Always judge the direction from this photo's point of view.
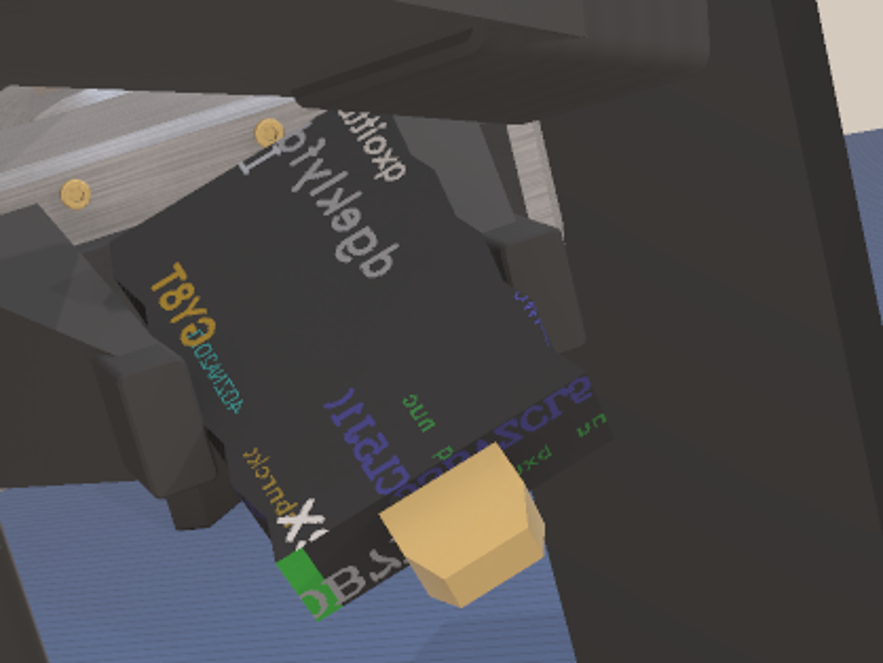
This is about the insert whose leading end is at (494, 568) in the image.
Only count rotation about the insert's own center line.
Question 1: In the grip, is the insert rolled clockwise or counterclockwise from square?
counterclockwise
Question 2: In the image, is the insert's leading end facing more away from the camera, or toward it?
toward
